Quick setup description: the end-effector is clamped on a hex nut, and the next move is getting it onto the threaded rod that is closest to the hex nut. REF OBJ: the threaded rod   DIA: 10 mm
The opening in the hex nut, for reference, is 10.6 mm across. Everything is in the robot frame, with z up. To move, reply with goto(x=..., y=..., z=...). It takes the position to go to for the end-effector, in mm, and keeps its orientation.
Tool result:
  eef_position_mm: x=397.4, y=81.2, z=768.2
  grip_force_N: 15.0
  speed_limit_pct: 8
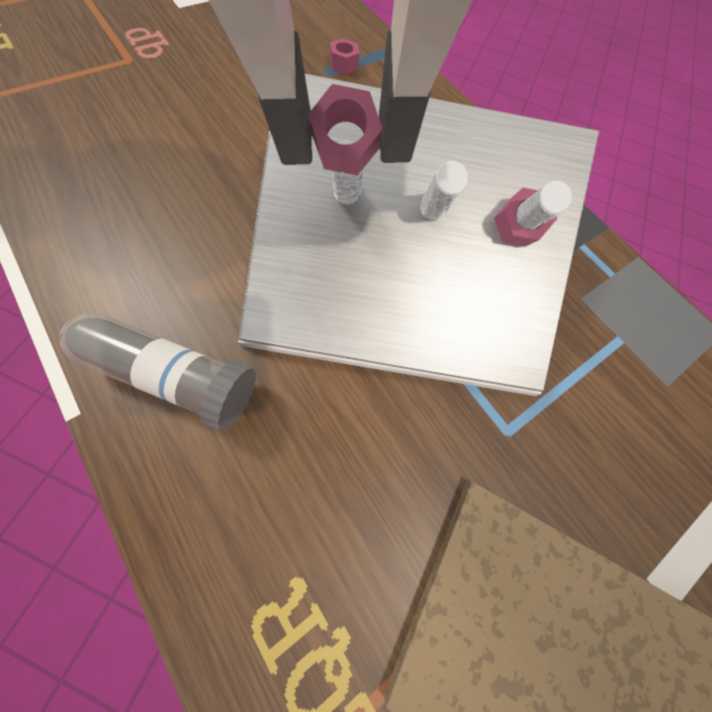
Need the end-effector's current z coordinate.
768.2 mm
